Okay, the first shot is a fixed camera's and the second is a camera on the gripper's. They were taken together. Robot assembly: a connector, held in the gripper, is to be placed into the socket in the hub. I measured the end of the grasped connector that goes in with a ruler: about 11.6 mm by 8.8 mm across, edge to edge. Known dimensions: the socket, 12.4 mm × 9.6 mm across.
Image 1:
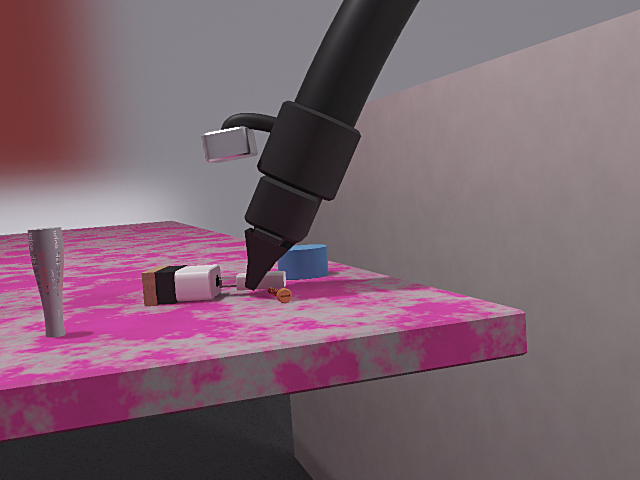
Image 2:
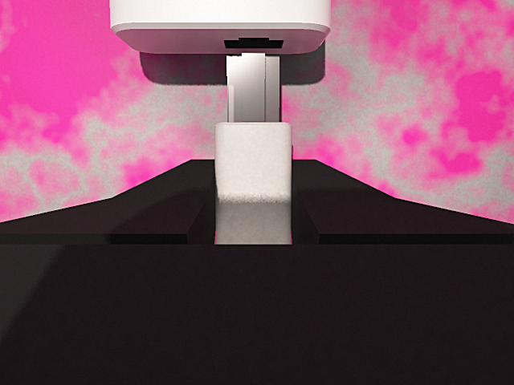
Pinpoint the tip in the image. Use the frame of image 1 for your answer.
x=220, y=283
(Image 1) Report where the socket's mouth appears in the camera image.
x=217, y=281
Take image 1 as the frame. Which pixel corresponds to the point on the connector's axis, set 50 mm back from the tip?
x=278, y=279
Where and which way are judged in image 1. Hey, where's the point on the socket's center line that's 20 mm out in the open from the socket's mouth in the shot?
x=240, y=280
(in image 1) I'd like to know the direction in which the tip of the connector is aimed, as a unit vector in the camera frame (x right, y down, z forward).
[-1.00, 0.07, 0.07]
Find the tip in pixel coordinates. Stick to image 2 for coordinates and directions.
x=253, y=57
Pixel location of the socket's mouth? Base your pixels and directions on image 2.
x=253, y=44
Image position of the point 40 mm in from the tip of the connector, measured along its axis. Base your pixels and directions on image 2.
x=253, y=229
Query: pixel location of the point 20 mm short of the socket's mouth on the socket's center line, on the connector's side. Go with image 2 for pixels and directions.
x=253, y=134
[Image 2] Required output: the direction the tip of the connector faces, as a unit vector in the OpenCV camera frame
[0.00, -0.99, -0.11]
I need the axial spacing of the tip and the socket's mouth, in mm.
2.6 mm
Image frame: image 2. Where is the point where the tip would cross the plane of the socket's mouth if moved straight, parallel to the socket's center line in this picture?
x=253, y=45
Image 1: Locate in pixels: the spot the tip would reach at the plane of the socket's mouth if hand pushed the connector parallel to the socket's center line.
x=217, y=283
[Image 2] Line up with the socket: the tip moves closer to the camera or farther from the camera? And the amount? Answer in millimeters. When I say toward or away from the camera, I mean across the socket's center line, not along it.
closer, 1.1 mm
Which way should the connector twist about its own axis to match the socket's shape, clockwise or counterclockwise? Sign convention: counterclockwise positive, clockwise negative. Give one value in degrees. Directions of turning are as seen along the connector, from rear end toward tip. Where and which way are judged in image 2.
0
